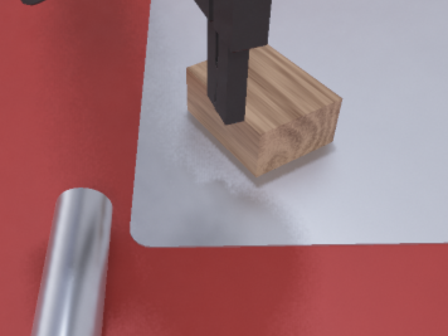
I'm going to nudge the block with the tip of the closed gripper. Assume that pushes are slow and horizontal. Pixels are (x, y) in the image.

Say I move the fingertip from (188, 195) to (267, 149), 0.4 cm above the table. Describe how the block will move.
It slides, and turns counterclockwise by about 15° (seen from above).

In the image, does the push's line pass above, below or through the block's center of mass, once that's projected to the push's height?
Below it

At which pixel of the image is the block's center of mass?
(259, 104)

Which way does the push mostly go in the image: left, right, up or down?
right
